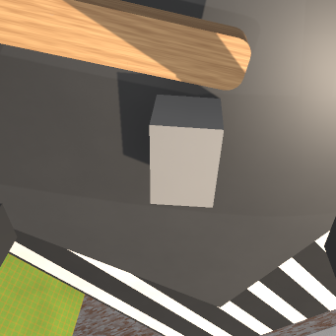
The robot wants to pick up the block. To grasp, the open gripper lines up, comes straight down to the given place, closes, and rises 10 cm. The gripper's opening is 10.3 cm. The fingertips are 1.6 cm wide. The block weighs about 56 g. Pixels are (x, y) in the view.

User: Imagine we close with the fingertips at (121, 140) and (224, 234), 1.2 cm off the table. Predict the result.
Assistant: A finger catches its edge, and pushes it aside.
